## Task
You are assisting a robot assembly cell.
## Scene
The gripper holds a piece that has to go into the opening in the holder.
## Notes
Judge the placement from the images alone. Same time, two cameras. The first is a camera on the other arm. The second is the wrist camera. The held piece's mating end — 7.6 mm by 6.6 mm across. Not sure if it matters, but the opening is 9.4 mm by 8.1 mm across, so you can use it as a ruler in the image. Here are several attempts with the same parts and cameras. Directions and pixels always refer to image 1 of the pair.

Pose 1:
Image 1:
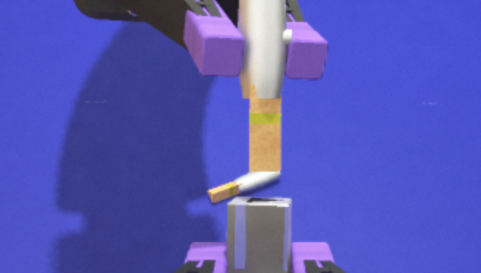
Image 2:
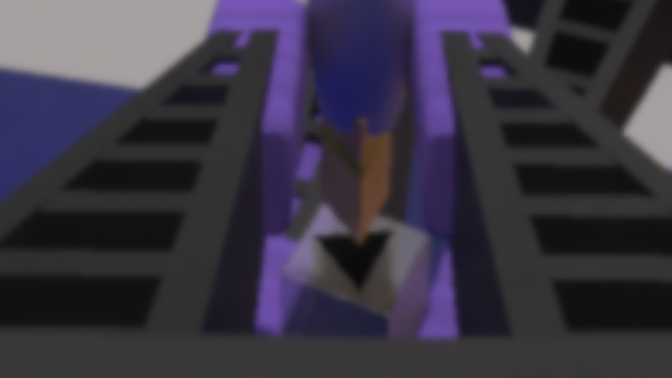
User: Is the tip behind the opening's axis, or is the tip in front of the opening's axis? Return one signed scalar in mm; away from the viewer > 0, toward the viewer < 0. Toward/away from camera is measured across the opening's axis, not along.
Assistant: 0
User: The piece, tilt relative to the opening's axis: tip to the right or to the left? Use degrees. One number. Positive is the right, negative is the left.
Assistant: 0

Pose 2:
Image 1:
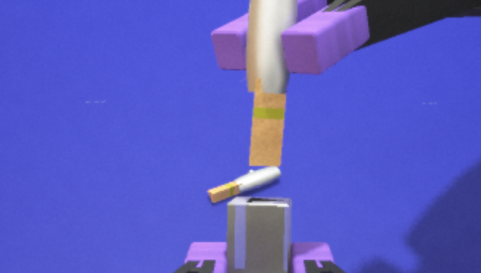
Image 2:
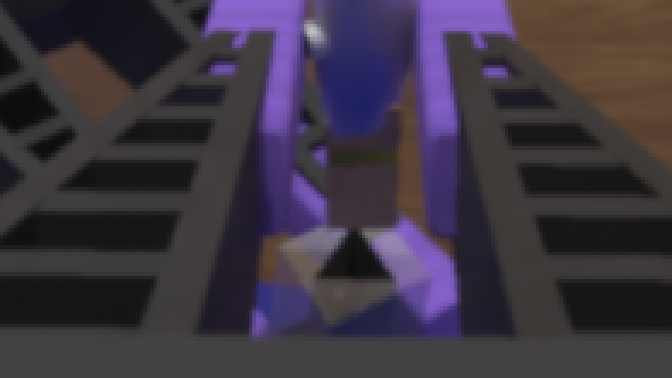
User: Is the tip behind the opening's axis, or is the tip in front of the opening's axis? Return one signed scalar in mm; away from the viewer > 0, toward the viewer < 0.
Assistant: 0
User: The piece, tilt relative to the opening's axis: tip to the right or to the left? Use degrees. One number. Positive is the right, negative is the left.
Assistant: -4

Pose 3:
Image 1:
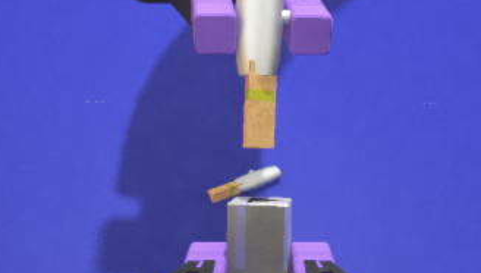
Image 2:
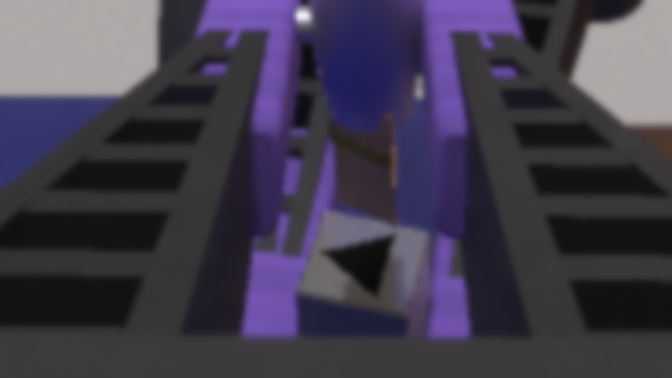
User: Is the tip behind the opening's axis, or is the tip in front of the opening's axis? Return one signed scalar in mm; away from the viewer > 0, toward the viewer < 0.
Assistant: 0
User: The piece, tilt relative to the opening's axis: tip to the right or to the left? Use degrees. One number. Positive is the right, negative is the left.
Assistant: -1

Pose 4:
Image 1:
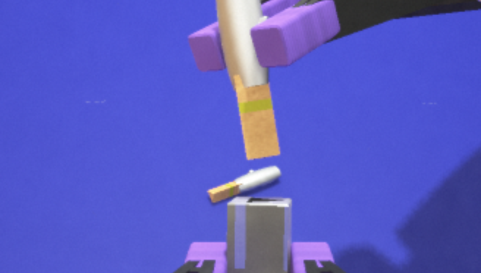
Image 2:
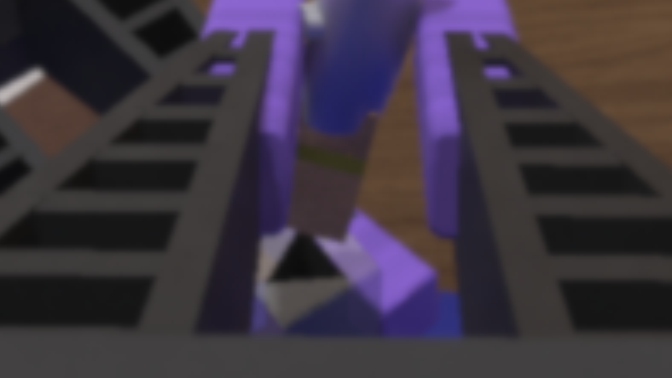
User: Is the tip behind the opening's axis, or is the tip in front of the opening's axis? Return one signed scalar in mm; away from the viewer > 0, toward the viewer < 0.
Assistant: 2
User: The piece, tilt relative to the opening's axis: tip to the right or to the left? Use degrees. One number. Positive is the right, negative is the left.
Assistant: 10

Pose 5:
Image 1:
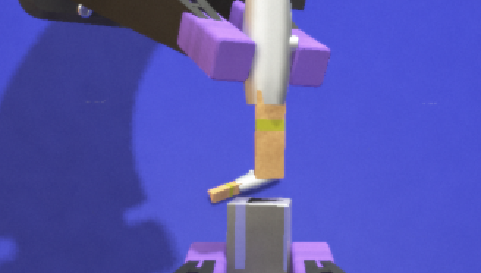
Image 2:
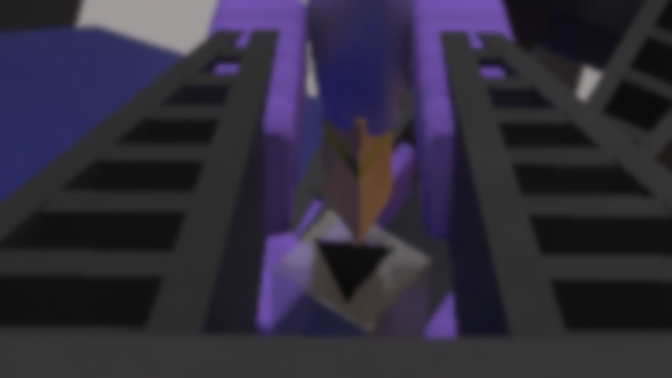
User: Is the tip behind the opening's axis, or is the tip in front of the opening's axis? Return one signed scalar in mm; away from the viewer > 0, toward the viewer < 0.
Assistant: -2
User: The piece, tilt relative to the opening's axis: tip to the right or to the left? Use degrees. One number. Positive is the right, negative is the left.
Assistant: 0
